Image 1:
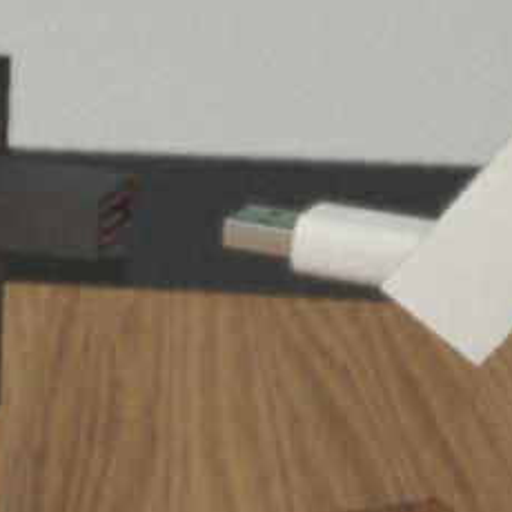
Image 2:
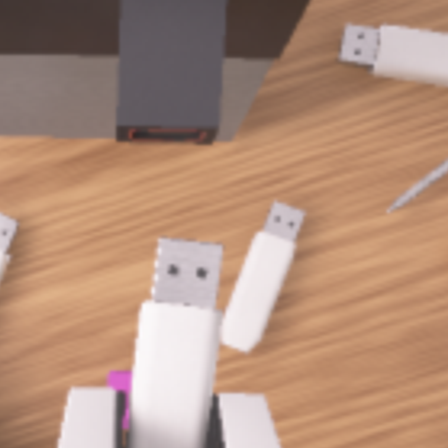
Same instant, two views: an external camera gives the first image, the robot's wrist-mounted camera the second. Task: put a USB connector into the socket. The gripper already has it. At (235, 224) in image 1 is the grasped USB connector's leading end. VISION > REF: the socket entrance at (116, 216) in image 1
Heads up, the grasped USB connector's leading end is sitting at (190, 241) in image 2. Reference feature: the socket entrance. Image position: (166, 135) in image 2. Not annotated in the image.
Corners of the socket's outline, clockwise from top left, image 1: (104, 210), (130, 193), (128, 221), (102, 239)
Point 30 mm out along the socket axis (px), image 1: (293, 240)
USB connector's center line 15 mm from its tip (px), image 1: (324, 239)
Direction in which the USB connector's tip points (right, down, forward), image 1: [-0.84, -0.20, 0.50]
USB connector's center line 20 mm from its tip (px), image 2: (177, 348)
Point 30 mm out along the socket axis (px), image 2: (158, 300)
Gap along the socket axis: 18.9 mm
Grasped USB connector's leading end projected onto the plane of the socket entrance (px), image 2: (195, 136)
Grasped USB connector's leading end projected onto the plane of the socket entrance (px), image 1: (127, 210)

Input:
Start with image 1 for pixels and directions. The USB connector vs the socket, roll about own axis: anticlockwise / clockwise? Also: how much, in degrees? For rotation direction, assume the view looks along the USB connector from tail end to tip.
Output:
1 deg clockwise

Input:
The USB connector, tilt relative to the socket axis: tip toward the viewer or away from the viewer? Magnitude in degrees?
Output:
4 deg away

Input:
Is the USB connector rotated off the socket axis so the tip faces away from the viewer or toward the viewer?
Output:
Away

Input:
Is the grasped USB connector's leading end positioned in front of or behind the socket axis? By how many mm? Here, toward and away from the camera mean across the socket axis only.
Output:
5.3 mm behind

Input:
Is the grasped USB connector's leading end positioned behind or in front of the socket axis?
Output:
Behind

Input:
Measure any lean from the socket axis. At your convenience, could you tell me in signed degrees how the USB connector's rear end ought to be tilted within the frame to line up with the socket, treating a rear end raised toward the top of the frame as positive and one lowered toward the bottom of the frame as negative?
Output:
+2°

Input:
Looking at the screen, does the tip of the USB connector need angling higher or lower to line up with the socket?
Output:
Lower
